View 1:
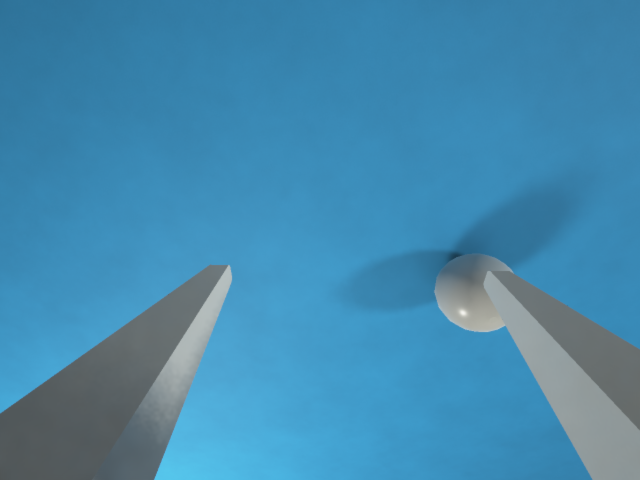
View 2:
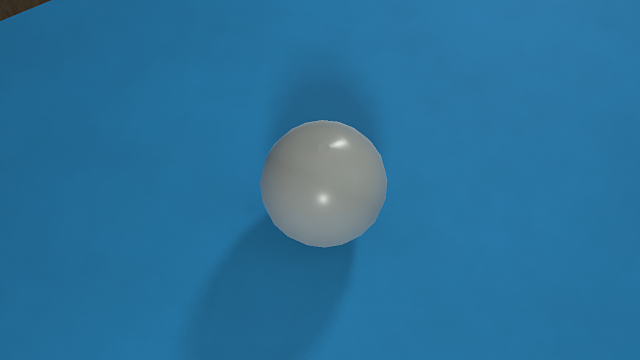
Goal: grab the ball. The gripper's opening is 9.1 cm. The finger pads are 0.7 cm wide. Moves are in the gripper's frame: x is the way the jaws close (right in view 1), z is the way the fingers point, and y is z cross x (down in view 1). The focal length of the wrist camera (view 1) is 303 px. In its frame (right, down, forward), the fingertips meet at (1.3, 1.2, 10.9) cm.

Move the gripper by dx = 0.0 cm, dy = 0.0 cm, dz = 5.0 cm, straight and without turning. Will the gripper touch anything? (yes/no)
no
